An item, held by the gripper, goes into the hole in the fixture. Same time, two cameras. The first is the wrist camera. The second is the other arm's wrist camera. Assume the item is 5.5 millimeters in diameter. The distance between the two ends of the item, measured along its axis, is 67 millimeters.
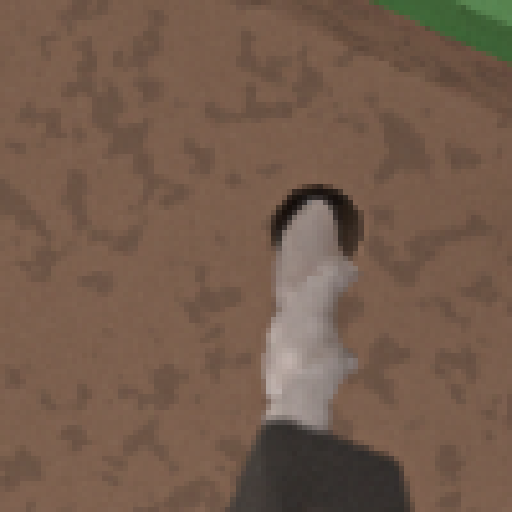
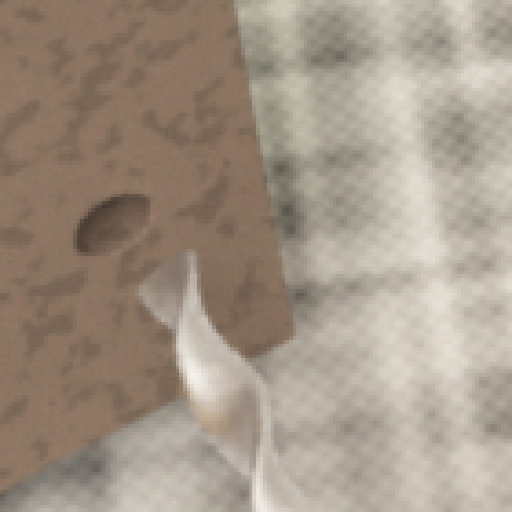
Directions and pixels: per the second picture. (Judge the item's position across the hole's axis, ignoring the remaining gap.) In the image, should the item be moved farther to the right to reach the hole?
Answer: No
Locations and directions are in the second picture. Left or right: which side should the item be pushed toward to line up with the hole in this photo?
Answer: left
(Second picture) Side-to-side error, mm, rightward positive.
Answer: 1 mm
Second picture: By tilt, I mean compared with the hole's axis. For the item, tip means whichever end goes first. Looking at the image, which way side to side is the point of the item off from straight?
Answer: Right
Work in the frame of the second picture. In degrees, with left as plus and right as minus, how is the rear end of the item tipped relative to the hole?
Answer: +6°
